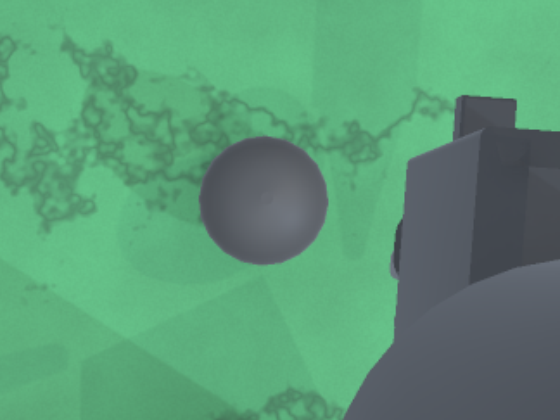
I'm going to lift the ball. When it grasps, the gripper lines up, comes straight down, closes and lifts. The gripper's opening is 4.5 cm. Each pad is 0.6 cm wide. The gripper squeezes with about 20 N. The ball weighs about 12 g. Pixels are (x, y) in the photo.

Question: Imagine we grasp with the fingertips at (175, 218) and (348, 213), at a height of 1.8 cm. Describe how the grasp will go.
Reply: It's held firmly, and lifts cleanly.
